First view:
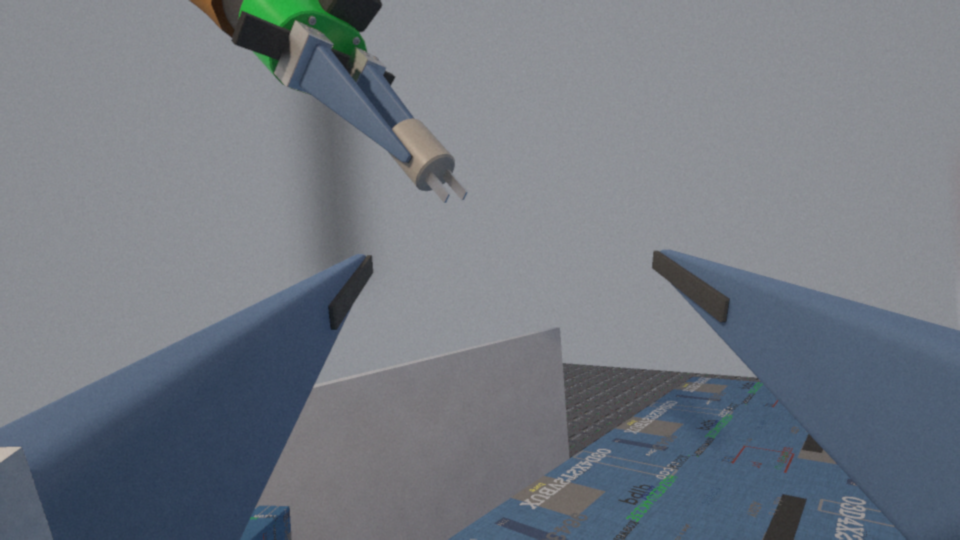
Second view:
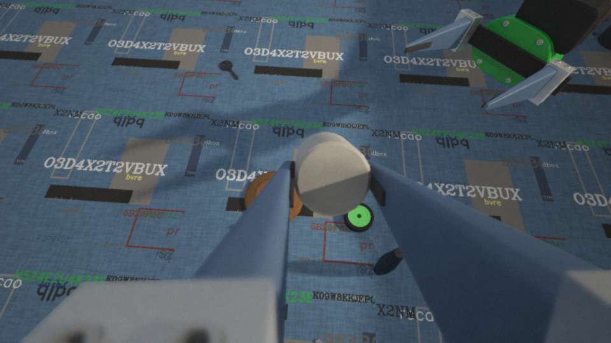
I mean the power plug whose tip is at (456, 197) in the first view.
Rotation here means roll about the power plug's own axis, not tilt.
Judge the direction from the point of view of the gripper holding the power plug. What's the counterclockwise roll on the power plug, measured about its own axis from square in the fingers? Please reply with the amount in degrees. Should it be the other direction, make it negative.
-15

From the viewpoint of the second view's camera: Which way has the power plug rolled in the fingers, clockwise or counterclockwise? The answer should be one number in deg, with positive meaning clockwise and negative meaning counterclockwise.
15

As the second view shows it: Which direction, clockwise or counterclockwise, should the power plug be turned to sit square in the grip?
Counterclockwise

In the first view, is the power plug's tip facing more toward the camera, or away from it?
Toward
